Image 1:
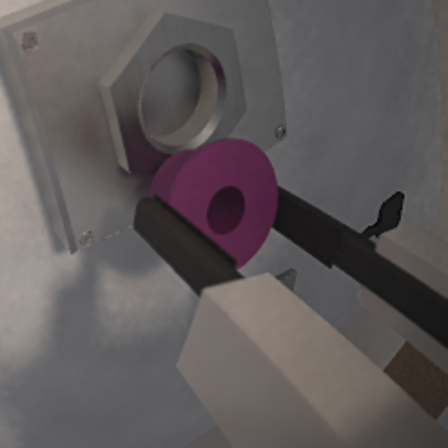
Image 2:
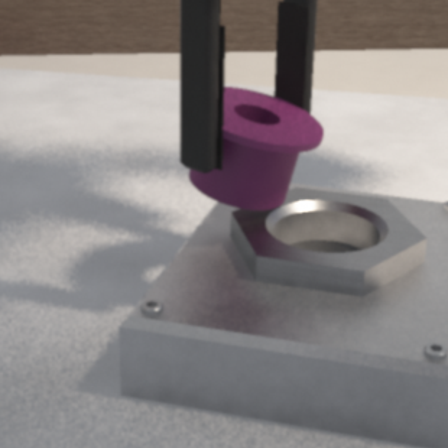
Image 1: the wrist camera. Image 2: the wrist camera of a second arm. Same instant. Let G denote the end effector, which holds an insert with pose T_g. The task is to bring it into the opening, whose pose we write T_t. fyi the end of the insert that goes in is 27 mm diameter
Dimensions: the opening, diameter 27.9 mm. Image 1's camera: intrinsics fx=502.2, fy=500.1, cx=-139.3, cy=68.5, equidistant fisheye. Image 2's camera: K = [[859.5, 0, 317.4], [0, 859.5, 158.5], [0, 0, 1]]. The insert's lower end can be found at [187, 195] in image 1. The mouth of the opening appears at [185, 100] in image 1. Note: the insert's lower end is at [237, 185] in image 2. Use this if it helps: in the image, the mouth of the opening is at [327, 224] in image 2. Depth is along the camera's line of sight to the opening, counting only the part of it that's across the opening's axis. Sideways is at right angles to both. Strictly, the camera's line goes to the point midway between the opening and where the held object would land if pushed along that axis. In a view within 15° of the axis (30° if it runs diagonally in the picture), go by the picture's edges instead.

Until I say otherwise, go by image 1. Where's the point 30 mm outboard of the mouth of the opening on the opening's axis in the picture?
[251, 128]
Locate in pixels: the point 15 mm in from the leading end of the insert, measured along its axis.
[214, 205]
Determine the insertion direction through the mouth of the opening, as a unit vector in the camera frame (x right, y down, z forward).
[0.03, -0.17, 0.99]
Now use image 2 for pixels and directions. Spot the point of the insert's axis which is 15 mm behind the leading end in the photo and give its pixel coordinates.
[251, 135]
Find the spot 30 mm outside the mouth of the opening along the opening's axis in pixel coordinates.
[334, 114]
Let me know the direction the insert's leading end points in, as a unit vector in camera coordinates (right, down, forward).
[-0.28, 0.89, 0.37]
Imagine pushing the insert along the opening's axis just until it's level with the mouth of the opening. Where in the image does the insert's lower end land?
[237, 201]
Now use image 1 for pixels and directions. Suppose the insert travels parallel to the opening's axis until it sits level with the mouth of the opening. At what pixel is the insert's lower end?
[179, 188]
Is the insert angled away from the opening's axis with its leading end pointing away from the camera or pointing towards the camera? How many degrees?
Away, 9.9°
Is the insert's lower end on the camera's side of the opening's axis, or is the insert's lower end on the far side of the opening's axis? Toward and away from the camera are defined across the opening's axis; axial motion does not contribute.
Far side
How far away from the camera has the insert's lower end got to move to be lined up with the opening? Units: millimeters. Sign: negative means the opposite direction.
-14.5
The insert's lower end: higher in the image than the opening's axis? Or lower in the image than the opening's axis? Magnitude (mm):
Lower, 23.0 mm
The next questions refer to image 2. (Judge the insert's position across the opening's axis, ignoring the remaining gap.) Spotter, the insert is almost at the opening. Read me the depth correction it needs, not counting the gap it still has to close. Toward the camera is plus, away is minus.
+12.4 mm
